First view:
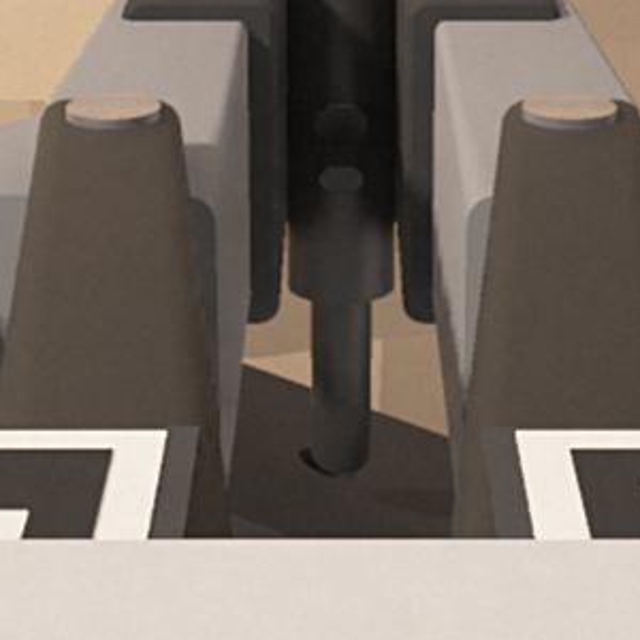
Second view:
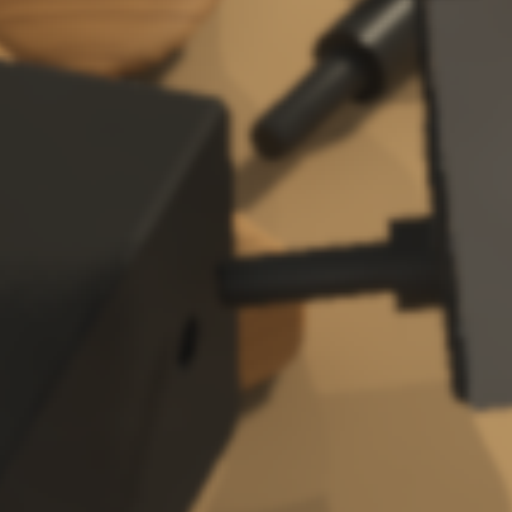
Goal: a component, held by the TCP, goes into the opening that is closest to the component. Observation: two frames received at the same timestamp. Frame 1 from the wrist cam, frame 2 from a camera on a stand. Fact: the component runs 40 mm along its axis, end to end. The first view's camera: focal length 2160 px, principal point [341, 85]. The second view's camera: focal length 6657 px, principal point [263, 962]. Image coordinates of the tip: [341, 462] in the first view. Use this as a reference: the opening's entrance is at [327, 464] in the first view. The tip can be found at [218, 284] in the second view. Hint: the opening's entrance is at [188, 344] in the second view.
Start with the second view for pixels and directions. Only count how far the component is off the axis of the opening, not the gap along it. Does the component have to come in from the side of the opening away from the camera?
No
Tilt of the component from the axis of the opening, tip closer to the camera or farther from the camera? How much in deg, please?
Closer, 13°
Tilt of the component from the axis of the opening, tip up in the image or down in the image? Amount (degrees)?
Down, 17°
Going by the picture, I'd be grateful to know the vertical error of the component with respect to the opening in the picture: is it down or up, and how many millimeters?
Up, 5.3 mm
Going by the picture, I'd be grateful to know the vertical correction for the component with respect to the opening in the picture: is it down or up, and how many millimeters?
Down, 5.3 mm
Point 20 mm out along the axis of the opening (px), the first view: [419, 232]
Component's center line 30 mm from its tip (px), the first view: [341, 76]
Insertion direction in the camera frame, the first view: [-0.35, 0.92, 0.17]
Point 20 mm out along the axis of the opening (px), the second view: [419, 388]
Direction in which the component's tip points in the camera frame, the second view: [-0.99, 0.10, 0.06]
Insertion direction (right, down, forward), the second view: [-0.95, -0.20, 0.26]
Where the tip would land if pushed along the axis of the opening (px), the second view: [185, 278]
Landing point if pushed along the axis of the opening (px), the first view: [327, 496]
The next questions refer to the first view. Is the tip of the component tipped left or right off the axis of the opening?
Right
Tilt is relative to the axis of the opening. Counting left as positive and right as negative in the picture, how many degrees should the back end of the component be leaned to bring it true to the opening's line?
-20°
